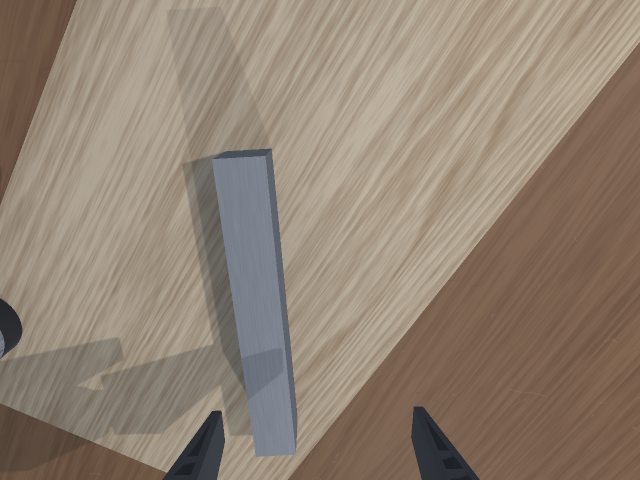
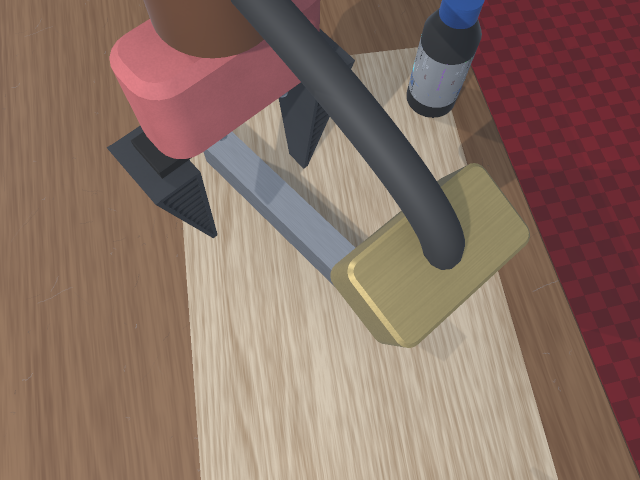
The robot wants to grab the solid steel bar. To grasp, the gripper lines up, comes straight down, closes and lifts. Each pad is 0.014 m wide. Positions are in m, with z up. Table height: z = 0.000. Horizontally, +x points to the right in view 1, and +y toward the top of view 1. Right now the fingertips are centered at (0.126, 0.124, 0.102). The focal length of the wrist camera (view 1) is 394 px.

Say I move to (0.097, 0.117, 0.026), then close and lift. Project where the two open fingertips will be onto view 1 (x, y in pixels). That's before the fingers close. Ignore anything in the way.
(201, 327) and (325, 325)

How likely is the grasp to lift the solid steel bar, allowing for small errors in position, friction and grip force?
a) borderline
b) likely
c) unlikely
b
